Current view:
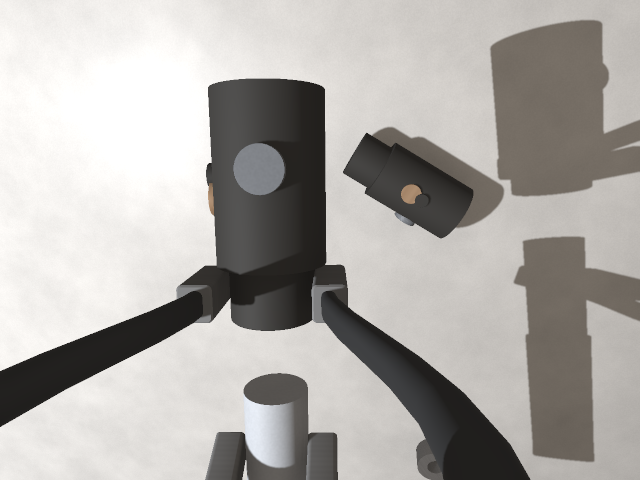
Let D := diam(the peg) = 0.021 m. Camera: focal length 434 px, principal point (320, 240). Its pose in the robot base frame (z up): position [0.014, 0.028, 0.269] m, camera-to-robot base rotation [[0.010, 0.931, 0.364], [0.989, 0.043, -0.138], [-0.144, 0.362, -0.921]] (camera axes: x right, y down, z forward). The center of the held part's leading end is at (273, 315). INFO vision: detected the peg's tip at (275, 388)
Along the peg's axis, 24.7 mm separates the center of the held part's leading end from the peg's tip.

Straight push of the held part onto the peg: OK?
Yes. It's lined up and straight, so slide it straight on.
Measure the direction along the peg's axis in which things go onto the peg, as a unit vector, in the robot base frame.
[0.98, 0.03, 0.21]
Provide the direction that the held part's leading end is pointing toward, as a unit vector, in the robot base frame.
[0.98, 0.03, 0.21]
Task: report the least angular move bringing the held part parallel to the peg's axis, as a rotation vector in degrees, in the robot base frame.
[0, 0, 0]
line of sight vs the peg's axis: 62.0°
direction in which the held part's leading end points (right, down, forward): [0.01, 0.99, 0.16]
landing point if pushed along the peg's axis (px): (275, 388)
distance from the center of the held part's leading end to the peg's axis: 0.0 mm
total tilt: 0.0°
